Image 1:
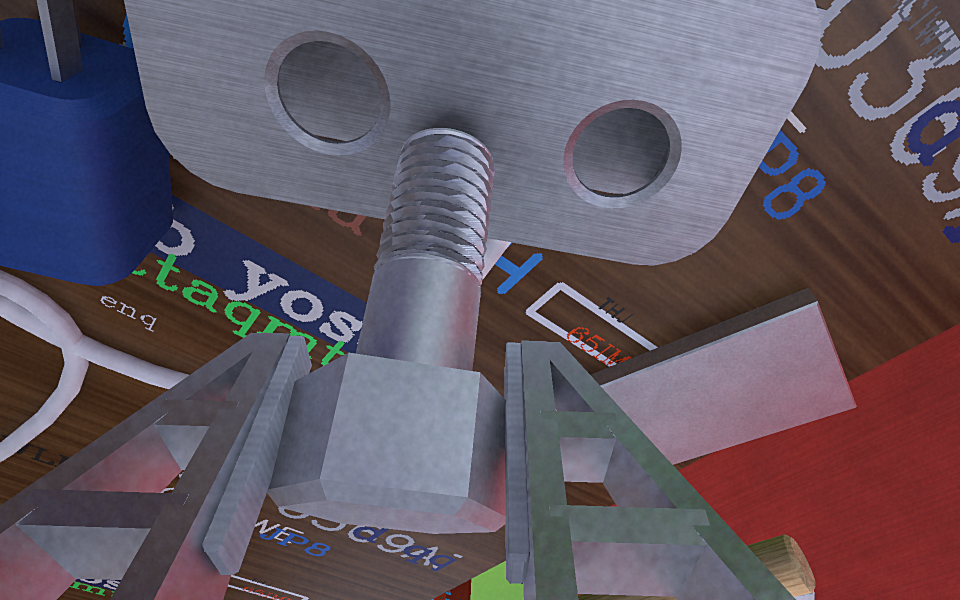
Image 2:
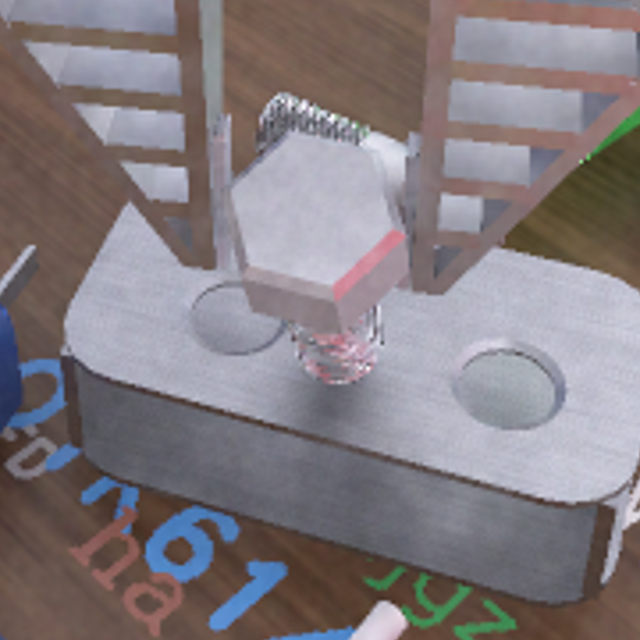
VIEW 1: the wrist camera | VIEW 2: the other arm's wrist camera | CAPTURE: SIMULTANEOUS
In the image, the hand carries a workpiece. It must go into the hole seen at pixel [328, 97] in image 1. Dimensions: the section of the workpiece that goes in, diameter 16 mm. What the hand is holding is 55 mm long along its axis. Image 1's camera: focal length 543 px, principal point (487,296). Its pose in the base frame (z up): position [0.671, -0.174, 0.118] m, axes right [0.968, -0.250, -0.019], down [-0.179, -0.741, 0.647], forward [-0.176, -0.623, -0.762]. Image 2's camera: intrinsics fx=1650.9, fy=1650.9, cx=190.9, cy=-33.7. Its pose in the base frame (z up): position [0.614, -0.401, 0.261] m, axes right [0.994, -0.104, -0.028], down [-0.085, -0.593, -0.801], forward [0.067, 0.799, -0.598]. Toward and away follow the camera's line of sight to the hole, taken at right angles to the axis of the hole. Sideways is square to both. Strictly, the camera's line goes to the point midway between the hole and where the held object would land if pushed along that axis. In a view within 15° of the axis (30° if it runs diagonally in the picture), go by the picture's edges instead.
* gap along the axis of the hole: 5 mm
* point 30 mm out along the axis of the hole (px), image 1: (267,189)
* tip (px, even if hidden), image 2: (338,342)
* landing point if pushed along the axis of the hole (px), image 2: (337,360)
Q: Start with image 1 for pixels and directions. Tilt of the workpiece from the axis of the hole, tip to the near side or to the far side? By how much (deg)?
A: near side, 20°
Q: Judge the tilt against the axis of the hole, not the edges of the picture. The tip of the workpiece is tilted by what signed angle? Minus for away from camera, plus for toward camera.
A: +20°
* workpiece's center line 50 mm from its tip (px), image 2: (313,223)
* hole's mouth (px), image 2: (235,312)
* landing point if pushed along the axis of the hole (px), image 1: (449,148)
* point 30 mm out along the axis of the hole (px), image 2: (233,194)
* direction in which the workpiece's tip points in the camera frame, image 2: [0.15, 0.54, 0.83]
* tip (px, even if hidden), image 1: (447,161)
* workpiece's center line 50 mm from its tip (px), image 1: (396,472)
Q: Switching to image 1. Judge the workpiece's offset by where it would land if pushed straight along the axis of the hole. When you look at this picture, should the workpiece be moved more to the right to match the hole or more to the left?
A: left
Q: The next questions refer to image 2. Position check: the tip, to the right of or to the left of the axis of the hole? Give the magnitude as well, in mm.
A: right, 18 mm
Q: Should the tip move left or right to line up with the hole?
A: left
